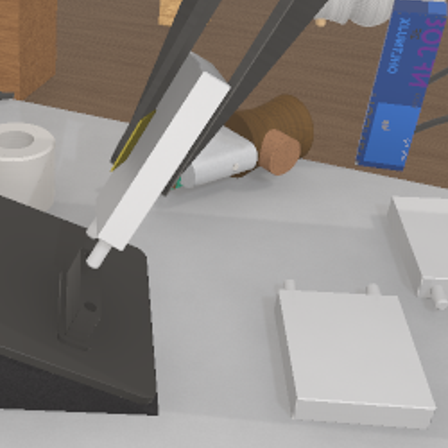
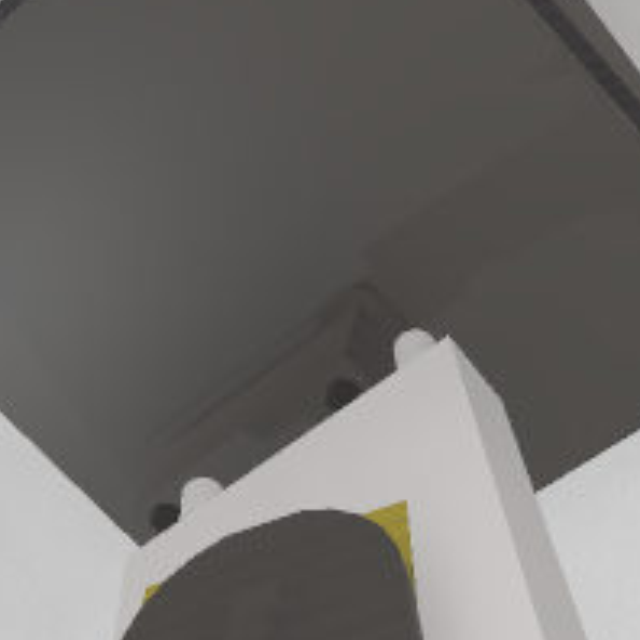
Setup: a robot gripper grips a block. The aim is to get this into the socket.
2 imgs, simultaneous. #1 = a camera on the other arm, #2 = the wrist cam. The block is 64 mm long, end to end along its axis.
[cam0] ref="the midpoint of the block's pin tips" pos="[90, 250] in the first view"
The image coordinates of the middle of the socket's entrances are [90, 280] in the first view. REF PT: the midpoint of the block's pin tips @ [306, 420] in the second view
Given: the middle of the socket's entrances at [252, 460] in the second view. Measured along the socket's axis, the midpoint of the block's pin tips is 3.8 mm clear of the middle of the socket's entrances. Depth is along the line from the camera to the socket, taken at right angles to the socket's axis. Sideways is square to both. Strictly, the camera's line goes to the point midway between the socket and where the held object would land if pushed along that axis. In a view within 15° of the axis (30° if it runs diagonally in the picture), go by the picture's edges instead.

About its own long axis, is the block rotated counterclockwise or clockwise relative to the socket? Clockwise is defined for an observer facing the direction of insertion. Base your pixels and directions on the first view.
Clockwise
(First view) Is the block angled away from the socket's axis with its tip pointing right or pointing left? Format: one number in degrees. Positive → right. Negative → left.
-3
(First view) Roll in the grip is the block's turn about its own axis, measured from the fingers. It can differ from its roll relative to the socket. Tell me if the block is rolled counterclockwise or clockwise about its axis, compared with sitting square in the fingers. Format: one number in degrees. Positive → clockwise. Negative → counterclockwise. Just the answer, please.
-15
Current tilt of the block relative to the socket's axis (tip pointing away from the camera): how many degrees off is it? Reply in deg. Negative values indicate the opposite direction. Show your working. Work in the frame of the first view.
If it were straight, the block would be seen about 60° from end-on
It's seen about 73° from end-on
Its tail end leans 73 - 60 = 13° away from the camera, so its tip points toward the camera
Answer: -13
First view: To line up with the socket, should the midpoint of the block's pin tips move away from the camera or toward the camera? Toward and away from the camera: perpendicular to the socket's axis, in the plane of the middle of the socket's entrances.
Toward
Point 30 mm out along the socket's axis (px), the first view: [134, 203]
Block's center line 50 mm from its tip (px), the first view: [180, 111]
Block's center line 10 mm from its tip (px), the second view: [311, 478]
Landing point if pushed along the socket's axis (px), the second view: [313, 398]
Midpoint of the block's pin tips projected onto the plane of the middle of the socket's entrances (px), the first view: [85, 259]
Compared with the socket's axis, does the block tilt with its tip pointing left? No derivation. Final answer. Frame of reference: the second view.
Yes
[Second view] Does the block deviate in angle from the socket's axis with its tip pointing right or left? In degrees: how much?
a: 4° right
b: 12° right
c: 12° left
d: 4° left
c
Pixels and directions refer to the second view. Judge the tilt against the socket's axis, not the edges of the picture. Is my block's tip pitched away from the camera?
Yes.
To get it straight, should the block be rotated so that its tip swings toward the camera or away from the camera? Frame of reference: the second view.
Toward the camera
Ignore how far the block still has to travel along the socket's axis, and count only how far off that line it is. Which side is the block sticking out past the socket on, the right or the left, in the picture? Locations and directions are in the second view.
right
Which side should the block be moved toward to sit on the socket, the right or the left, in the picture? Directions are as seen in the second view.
left
